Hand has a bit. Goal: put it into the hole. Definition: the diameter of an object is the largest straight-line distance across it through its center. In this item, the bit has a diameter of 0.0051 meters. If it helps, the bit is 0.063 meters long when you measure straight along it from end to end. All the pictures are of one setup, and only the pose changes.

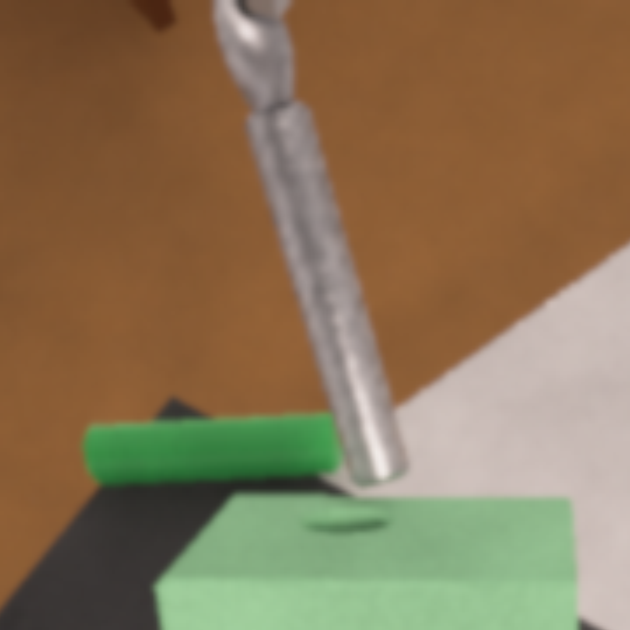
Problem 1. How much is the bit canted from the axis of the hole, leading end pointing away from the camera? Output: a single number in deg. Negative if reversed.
-8
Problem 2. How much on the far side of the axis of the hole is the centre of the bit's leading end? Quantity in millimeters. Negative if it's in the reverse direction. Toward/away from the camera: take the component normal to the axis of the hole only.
+5
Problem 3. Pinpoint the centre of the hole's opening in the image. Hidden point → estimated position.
[346, 519]
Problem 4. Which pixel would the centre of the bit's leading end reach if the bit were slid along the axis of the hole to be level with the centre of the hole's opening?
[384, 503]

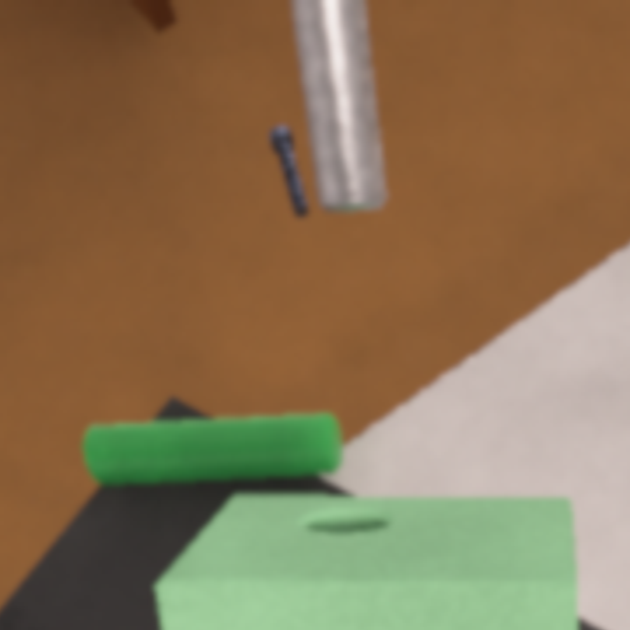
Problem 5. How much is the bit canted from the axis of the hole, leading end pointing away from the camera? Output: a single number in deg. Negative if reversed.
0
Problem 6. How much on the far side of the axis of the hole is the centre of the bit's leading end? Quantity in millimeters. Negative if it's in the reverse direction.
+3
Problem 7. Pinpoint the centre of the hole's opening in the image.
[346, 519]
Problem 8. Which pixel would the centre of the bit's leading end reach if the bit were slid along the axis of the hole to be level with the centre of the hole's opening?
[371, 508]

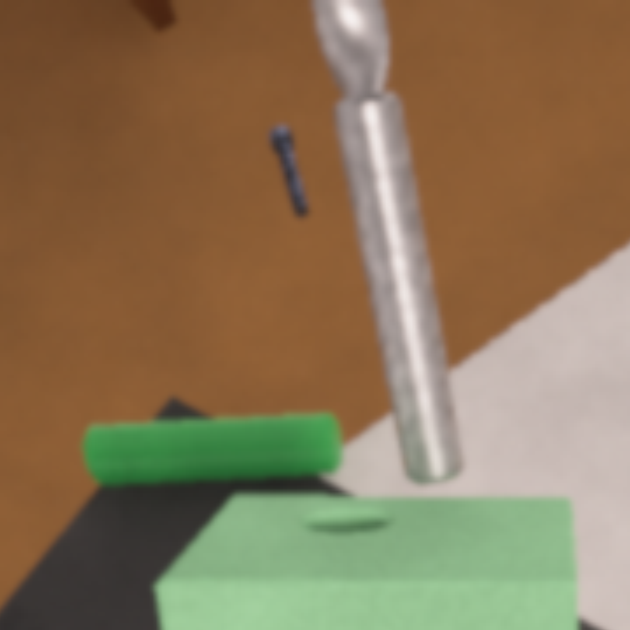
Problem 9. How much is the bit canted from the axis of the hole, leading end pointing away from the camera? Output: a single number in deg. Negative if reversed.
-2
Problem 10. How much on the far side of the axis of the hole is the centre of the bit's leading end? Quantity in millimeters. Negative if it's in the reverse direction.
+5
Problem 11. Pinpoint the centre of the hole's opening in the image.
[346, 519]
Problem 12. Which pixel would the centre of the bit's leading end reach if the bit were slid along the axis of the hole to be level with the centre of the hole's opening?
[437, 500]

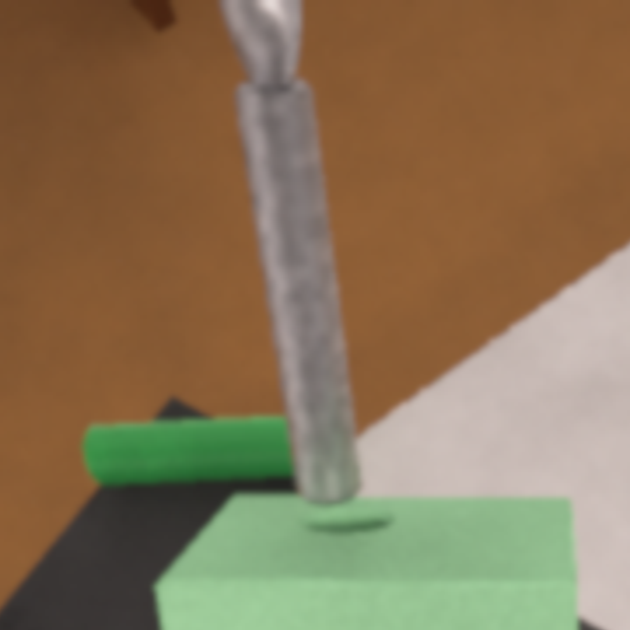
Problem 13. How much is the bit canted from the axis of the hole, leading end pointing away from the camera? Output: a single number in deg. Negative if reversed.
+6
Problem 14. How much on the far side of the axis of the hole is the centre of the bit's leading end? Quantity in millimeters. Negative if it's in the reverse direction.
-2
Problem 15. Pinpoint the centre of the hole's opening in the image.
[346, 519]
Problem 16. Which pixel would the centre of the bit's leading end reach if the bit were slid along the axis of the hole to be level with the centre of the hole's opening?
[333, 526]

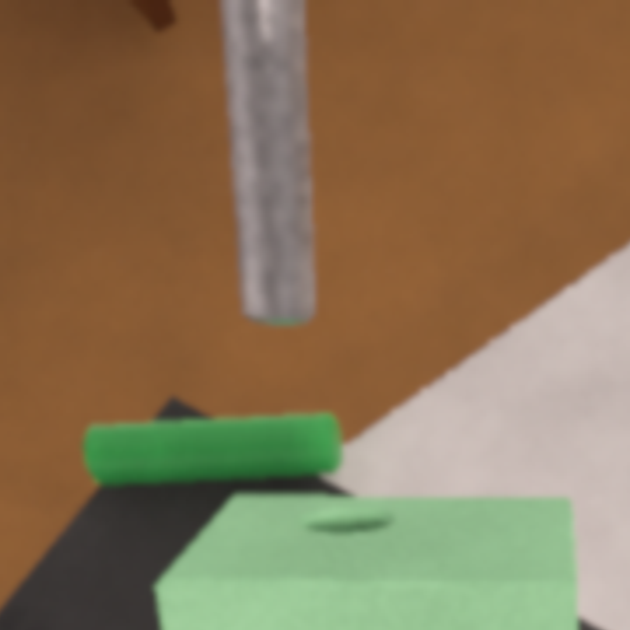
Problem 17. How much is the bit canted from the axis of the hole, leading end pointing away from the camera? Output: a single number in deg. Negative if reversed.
+3
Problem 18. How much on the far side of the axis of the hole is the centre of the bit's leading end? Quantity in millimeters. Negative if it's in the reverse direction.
-6
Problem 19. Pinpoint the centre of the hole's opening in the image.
[346, 519]
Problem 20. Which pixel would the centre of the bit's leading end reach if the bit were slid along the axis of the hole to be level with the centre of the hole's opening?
[299, 543]

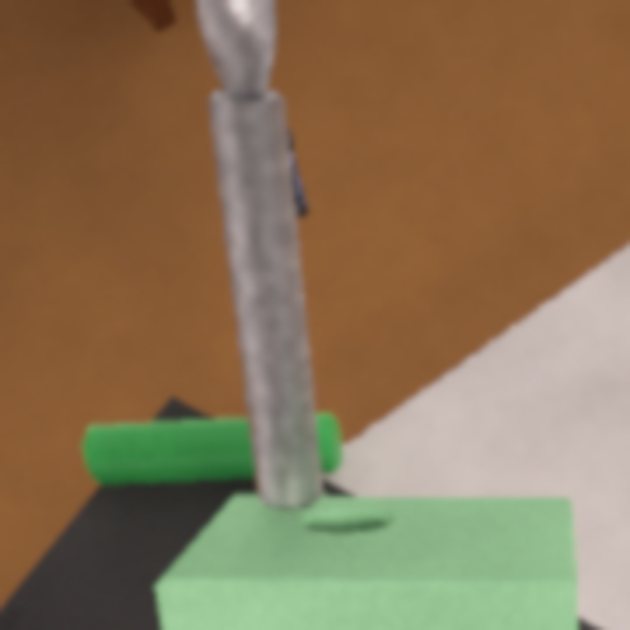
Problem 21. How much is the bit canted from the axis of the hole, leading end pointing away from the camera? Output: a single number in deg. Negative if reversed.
+3
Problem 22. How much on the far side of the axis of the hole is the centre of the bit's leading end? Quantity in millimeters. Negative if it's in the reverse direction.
-1
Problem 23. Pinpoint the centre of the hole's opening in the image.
[346, 519]
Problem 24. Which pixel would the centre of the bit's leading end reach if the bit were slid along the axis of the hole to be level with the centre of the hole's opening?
[293, 524]

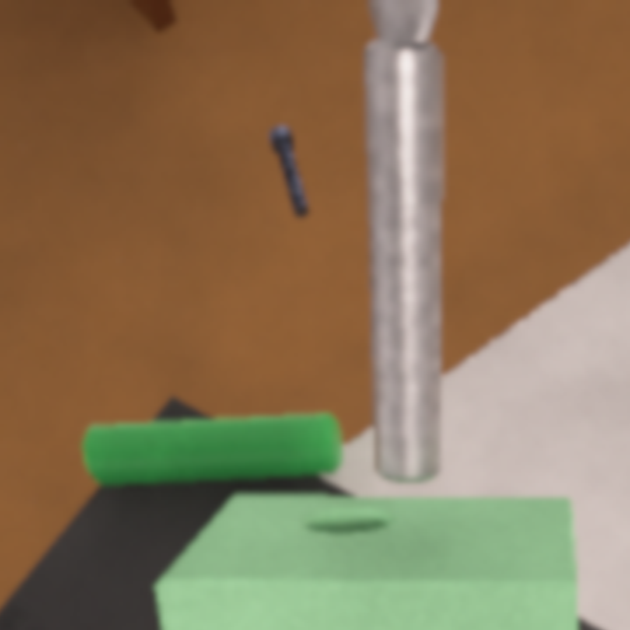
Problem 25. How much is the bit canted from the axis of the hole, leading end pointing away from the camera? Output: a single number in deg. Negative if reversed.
+1
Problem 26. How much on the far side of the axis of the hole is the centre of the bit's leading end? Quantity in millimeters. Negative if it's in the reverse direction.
-5
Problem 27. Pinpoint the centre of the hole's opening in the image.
[346, 519]
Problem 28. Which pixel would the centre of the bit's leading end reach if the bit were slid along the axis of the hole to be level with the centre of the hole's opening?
[410, 533]

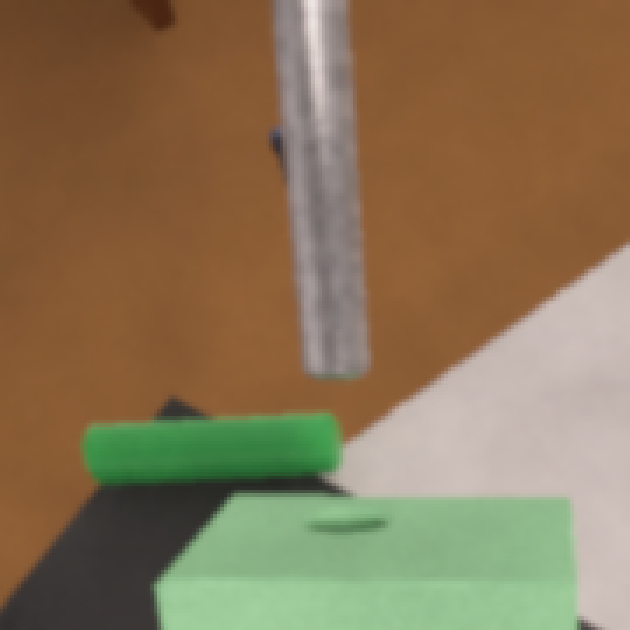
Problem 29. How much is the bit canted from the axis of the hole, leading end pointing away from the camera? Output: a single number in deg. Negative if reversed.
0
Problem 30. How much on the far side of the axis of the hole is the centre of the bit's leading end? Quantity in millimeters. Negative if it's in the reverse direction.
0
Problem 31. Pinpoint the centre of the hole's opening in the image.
[346, 519]
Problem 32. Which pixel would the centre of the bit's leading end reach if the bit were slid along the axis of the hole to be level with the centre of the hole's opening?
[346, 519]
